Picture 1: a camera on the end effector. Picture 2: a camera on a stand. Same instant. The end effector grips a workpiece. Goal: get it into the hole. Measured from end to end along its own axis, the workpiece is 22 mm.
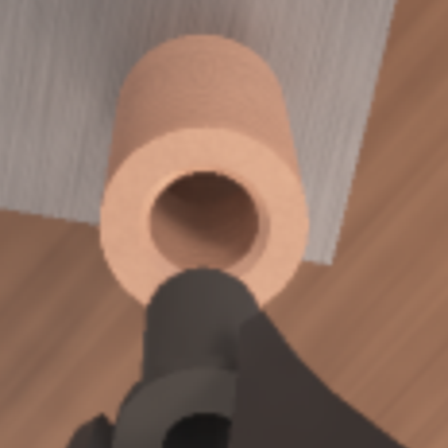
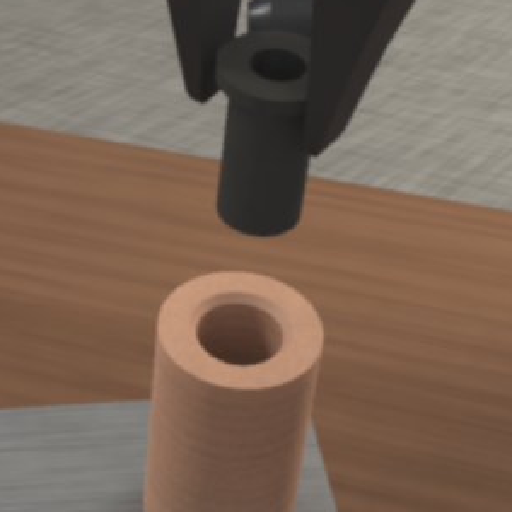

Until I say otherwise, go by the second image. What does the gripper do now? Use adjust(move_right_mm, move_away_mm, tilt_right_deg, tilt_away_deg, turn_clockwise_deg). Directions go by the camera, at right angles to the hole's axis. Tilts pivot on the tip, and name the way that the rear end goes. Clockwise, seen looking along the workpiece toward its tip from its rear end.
adjust(-0.4, 0.2, 0, 0, 0)
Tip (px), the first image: (202, 320)
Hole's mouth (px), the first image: (204, 227)
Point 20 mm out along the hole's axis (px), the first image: (206, 311)
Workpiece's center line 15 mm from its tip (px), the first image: (204, 402)
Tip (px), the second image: (258, 208)
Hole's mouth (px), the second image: (240, 327)
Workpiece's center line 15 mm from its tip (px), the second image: (271, 113)
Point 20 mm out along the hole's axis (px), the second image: (254, 215)
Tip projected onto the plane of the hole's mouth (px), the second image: (243, 329)
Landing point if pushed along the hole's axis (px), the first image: (200, 229)
